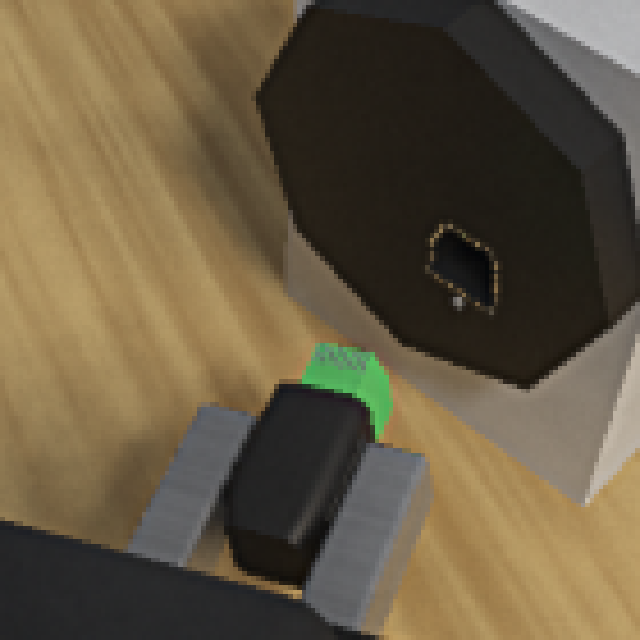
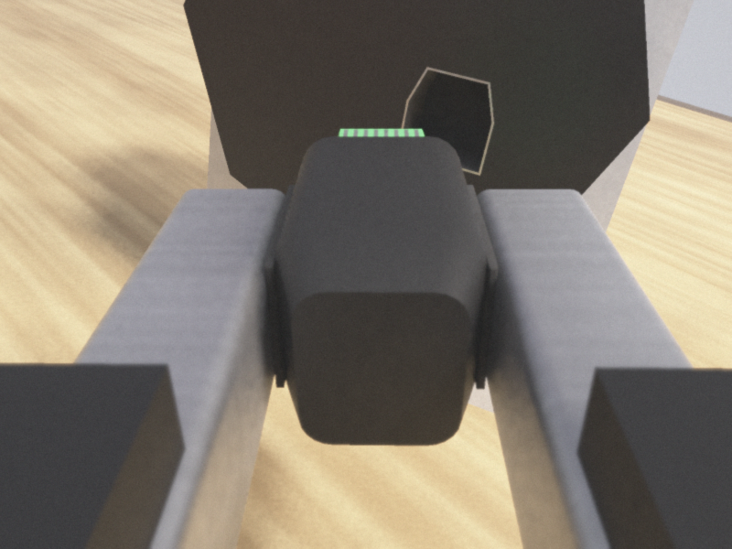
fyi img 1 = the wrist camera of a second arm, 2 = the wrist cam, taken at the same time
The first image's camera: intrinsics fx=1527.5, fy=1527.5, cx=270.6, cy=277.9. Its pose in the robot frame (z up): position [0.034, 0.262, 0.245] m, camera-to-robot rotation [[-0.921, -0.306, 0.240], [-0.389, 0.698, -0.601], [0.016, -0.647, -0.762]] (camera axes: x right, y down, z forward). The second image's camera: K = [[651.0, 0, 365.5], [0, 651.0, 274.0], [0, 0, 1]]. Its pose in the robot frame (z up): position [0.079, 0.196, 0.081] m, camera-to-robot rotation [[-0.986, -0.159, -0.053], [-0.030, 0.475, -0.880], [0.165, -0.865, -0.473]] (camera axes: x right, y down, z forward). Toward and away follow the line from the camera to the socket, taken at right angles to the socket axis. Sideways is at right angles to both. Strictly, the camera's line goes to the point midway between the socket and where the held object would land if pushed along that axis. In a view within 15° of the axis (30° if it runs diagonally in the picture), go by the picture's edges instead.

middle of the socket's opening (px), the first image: [464, 265]
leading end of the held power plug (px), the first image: [351, 372]
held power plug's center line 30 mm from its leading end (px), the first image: [279, 530]
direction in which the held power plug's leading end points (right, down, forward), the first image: [0.38, -0.73, 0.58]
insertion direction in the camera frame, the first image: [0.68, -0.55, 0.48]
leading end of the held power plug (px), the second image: [380, 181]
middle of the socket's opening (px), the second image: [447, 120]
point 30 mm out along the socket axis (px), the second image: [378, 171]
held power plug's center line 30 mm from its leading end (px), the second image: [380, 333]
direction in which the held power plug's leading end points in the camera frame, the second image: [0.02, -0.51, 0.86]
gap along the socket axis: 28.3 mm
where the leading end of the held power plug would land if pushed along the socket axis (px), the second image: [444, 131]
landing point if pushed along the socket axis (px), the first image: [463, 272]
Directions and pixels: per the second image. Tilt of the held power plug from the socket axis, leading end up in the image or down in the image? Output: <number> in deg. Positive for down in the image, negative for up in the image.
-6
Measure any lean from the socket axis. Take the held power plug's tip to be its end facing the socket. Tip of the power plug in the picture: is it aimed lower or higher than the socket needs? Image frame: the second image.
higher
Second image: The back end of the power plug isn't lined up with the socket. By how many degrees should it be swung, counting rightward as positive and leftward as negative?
-20°
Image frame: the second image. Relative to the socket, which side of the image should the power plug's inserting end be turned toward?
Right
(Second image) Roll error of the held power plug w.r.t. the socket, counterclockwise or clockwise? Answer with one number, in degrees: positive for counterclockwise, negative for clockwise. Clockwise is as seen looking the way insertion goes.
10
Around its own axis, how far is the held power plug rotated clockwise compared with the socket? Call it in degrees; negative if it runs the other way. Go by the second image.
-10
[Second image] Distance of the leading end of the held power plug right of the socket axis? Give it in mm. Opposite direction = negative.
-0.3
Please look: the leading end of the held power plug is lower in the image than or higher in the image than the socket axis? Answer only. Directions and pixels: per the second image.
lower
